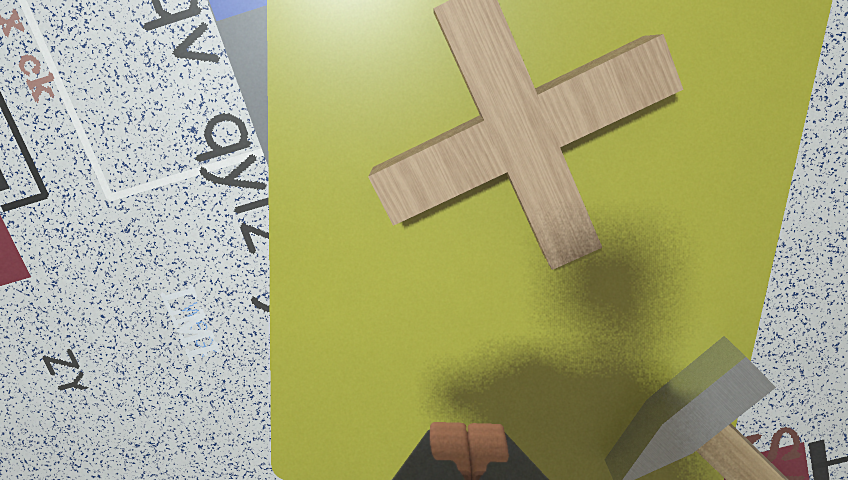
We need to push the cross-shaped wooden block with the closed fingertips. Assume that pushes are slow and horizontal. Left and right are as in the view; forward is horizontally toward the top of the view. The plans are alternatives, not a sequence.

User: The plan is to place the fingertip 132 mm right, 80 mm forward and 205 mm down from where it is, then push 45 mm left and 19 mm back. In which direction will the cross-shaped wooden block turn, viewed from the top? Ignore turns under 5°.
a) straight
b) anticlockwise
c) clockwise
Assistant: a

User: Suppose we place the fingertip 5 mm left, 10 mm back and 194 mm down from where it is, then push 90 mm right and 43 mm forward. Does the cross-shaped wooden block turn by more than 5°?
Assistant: Yes

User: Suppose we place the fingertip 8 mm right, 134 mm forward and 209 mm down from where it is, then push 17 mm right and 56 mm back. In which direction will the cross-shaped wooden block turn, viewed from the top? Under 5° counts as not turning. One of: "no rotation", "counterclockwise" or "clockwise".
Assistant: no rotation

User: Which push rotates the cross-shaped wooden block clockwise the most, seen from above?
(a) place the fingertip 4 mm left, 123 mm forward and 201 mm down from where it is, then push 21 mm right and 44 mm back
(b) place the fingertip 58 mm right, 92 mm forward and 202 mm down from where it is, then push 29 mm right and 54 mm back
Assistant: (b)

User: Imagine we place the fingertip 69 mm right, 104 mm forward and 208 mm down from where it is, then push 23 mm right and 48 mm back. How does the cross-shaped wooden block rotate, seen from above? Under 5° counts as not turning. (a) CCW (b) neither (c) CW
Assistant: c
